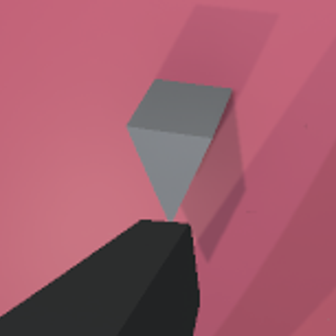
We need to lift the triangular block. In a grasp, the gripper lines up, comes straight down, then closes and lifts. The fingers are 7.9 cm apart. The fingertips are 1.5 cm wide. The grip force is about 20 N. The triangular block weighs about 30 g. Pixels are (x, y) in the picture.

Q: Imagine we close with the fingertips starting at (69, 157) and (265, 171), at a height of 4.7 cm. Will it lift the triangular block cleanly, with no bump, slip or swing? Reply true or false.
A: false
